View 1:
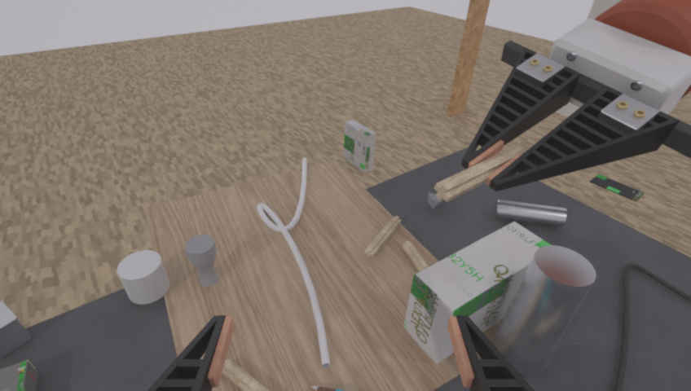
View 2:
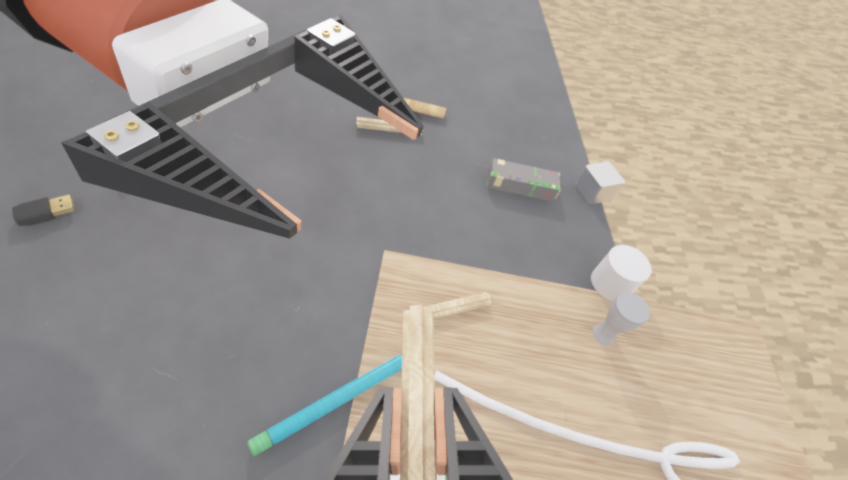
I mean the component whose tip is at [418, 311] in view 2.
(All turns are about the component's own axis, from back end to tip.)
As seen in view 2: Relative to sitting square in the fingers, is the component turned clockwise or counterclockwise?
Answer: Counterclockwise

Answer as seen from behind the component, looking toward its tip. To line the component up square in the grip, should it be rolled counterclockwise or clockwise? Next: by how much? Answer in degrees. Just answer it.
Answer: 10° clockwise
